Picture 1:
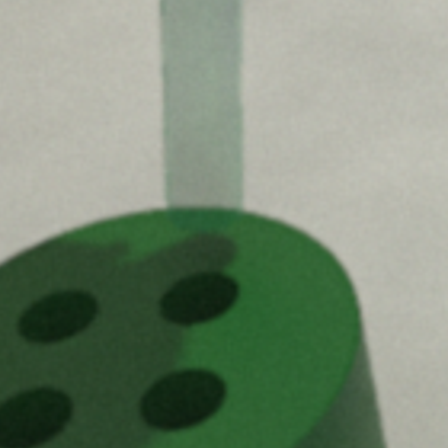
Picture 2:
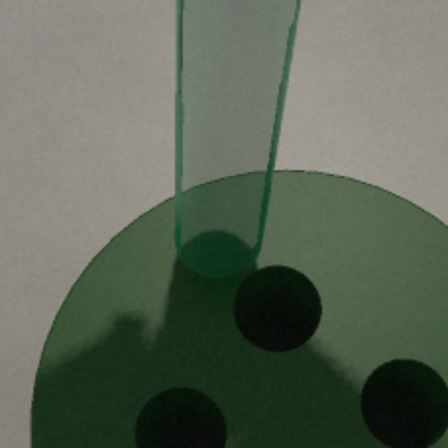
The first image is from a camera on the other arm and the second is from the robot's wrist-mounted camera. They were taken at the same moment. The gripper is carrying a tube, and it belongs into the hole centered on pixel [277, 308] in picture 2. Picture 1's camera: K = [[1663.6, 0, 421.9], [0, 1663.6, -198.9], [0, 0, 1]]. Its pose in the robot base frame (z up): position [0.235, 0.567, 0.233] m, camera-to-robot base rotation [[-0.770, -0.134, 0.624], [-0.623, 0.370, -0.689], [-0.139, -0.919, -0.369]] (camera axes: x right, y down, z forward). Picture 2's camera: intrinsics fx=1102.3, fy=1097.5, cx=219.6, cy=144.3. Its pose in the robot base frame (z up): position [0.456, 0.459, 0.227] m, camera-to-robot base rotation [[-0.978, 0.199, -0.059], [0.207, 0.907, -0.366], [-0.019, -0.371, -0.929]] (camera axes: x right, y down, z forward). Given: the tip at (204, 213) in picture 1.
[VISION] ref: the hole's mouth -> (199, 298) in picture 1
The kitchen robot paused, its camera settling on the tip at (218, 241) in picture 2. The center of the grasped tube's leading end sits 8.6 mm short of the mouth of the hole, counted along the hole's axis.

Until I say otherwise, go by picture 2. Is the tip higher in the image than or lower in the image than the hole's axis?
Higher
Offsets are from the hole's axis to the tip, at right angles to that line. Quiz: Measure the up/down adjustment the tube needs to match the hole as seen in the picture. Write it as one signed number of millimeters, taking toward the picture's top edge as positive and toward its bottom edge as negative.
-9.2 mm
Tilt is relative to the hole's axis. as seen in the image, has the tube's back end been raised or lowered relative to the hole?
it's been raised.
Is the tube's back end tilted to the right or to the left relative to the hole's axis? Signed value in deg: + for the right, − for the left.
3
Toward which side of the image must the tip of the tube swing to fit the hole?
Right
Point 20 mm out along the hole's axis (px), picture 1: (178, 206)
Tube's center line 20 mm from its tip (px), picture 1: (203, 118)
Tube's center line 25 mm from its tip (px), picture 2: (224, 164)
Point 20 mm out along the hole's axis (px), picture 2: (281, 277)
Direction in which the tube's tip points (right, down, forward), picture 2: [-0.04, 0.52, 0.85]
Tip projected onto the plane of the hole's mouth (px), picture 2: (219, 255)
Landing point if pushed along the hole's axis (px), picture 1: (213, 251)
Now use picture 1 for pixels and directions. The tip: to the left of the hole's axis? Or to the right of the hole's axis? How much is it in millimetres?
4.3 mm right
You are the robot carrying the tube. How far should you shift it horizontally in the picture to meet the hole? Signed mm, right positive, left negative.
-4.3 mm
